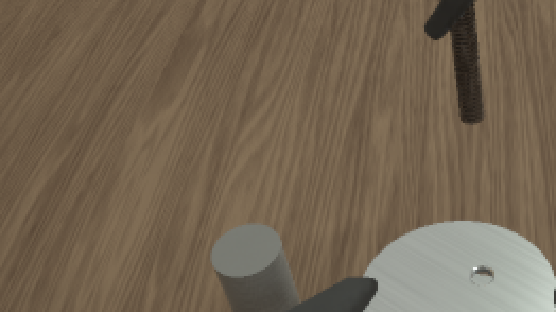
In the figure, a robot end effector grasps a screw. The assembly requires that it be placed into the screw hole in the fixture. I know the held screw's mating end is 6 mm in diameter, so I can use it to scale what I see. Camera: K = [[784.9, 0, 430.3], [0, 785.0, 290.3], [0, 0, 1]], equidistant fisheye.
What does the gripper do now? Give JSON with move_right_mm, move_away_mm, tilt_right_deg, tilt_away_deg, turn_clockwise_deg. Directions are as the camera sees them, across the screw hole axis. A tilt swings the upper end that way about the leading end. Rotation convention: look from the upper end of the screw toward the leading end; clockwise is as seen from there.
{"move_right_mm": 0.2, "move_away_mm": -0.1, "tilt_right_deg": 2, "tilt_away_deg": -1, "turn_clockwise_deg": 0}
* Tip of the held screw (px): [472, 117]
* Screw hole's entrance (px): [481, 275]
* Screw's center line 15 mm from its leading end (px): [467, 64]
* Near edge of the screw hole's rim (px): [482, 283]
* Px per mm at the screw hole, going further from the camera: 2.6
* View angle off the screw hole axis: 41 degrees
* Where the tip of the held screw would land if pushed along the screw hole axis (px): [481, 275]
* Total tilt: 2 degrees
